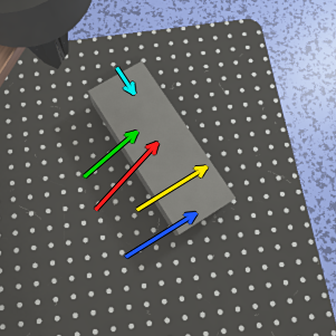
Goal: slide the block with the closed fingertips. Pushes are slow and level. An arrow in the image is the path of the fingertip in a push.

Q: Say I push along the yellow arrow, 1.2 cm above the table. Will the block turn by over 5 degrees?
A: Yes

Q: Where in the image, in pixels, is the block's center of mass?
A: (158, 147)

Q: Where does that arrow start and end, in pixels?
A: From (138, 209) to (205, 167)
